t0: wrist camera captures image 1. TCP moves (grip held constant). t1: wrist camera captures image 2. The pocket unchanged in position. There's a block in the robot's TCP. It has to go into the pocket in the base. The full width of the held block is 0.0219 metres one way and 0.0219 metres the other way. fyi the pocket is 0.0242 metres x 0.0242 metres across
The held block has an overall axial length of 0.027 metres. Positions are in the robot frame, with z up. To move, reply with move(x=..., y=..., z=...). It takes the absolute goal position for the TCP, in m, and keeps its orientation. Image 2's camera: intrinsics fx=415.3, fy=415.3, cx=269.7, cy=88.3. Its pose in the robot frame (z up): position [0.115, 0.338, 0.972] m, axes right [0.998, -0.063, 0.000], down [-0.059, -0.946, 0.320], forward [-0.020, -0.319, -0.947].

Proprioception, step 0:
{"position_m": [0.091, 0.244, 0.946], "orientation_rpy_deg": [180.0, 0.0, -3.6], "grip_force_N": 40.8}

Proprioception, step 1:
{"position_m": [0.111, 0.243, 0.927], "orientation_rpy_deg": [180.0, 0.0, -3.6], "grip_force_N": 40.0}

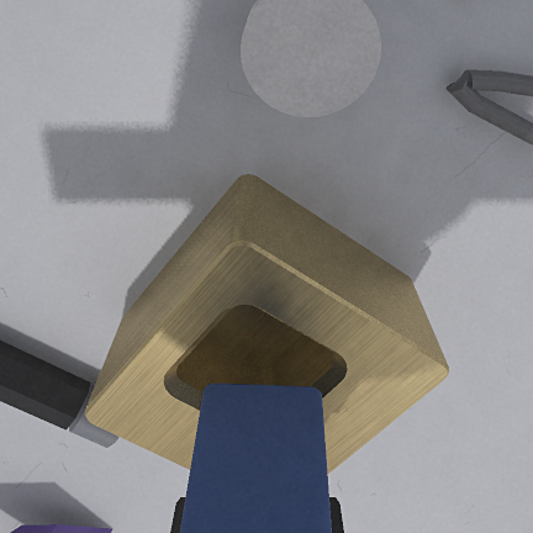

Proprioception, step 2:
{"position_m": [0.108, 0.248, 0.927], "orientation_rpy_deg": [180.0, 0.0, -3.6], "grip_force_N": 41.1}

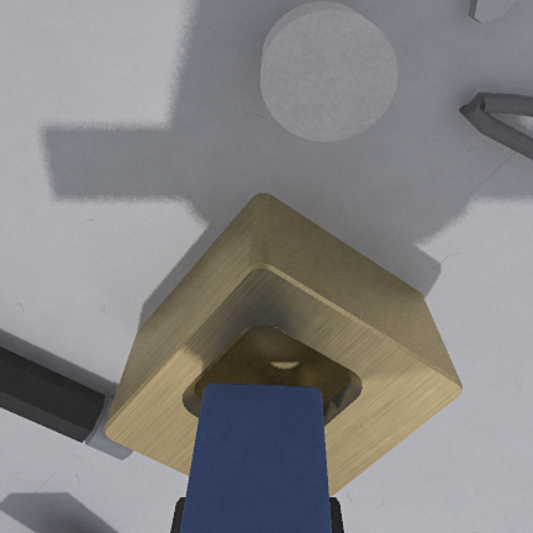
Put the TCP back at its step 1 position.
move(x=0.111, y=0.243, z=0.927)
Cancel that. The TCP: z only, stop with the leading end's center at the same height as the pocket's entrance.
move(x=0.108, y=0.248, z=0.925)
